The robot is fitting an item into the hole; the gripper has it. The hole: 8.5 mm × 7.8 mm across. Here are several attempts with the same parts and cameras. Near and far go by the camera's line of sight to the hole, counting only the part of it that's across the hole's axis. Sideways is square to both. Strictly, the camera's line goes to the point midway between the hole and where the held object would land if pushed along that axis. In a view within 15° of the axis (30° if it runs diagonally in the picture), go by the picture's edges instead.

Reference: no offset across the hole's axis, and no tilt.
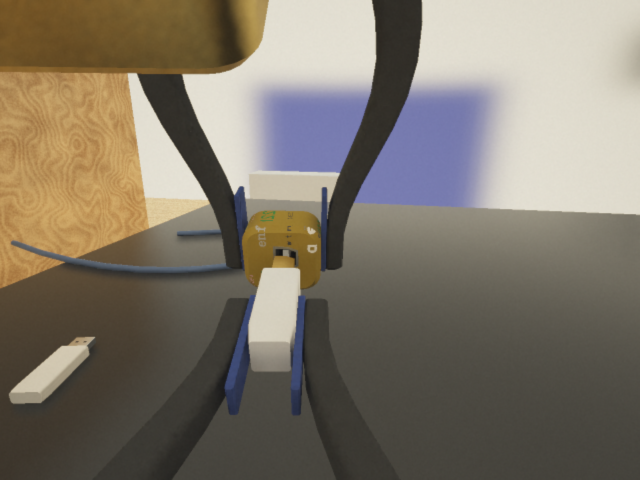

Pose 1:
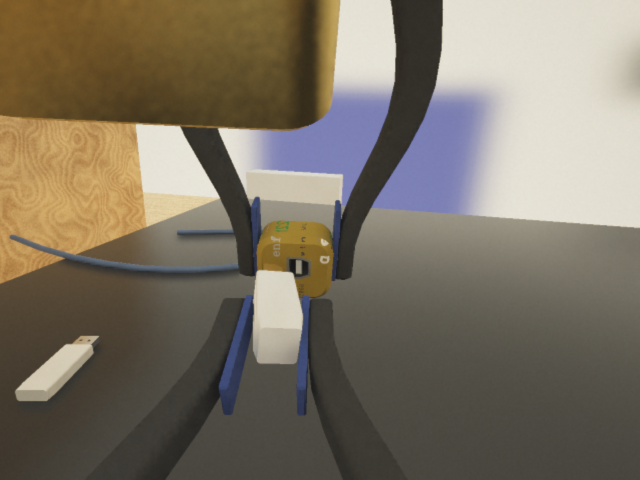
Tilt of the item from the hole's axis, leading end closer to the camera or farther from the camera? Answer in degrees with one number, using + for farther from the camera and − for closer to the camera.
10.2
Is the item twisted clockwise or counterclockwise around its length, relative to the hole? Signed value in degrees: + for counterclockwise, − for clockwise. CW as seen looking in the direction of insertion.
-6.8
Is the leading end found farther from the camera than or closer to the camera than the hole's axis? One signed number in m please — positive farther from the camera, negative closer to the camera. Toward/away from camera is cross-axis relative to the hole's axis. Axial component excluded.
0.000

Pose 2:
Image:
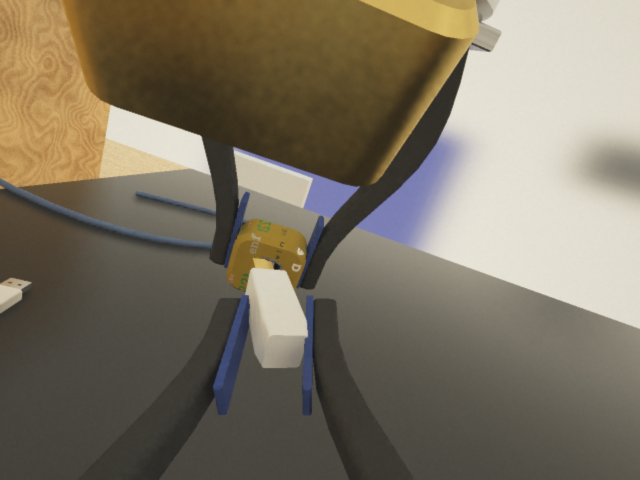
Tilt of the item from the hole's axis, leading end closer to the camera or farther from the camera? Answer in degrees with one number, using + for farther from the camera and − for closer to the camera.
6.8
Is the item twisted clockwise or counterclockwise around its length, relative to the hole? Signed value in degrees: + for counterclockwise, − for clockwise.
4.0
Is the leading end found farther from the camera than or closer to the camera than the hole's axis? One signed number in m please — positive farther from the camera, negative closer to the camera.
-0.008

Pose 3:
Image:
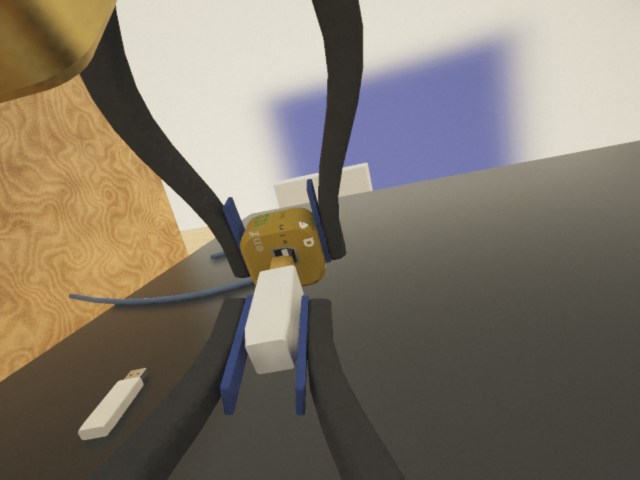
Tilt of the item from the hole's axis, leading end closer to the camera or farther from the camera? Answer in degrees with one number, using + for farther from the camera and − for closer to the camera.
-0.1
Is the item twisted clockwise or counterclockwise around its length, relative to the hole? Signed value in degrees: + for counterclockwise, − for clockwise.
0.0
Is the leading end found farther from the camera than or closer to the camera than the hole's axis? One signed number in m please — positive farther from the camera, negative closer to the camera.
0.000

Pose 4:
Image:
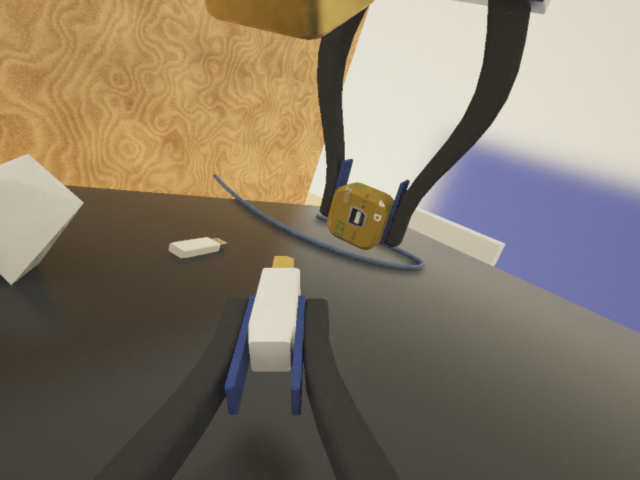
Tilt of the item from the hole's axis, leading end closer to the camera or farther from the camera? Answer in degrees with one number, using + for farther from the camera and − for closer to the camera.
21.3
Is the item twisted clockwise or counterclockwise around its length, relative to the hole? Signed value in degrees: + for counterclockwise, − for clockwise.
12.1
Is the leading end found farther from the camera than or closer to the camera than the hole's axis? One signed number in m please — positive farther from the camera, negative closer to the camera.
0.004

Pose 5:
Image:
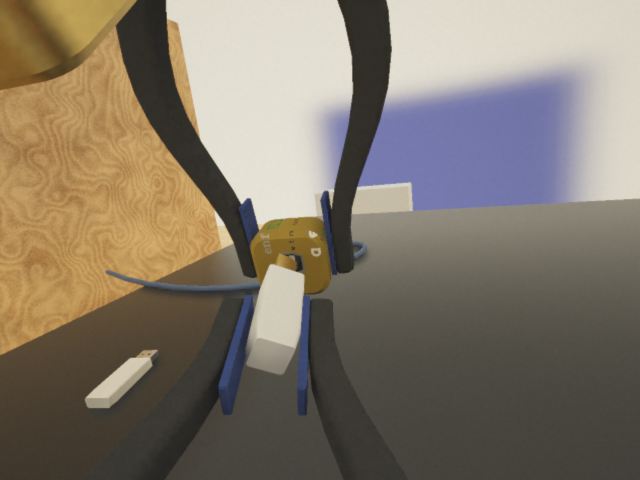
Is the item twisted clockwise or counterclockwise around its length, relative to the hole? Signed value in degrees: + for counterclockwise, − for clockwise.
-30.4
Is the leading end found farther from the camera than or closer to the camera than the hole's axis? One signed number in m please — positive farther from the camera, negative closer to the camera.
-0.002
